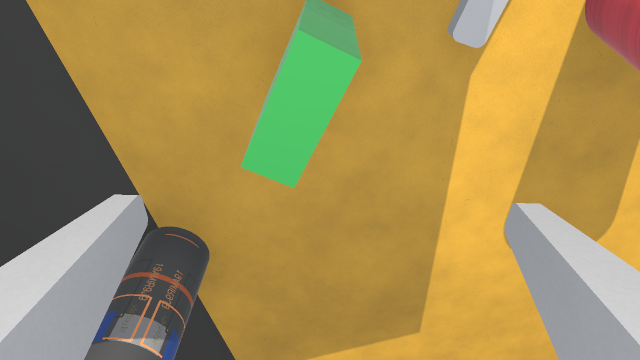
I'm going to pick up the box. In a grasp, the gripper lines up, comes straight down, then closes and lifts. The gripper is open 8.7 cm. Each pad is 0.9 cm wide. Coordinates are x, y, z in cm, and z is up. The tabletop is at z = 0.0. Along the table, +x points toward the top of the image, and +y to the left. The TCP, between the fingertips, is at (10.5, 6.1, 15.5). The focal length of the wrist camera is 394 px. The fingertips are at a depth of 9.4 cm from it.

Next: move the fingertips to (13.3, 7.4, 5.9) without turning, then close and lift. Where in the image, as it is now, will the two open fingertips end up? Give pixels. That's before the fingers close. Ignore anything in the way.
(189, 5) and (404, 8)

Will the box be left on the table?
Yes

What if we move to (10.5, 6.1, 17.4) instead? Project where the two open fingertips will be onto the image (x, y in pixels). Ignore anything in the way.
(109, 262) and (542, 273)

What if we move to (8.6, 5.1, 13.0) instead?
(221, 205) and (494, 211)
